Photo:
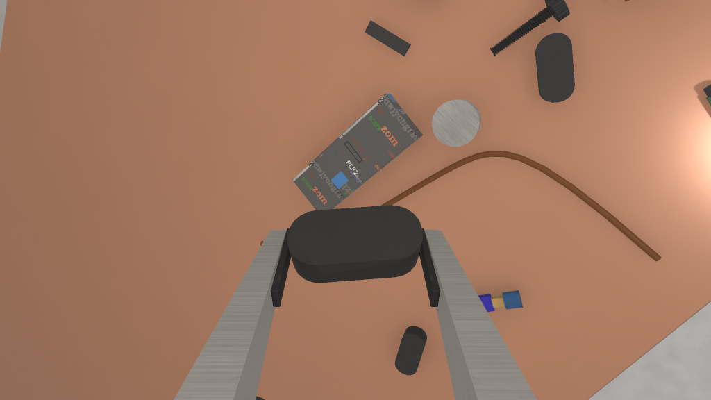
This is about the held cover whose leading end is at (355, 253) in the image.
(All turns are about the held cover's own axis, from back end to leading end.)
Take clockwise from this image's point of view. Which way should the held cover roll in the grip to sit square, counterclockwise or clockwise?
clockwise
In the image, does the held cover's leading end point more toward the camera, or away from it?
away
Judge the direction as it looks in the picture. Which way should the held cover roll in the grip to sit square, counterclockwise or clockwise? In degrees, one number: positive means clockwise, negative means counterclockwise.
4.3
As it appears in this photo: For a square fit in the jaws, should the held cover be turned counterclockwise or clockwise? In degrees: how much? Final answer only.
clockwise, 4.3°
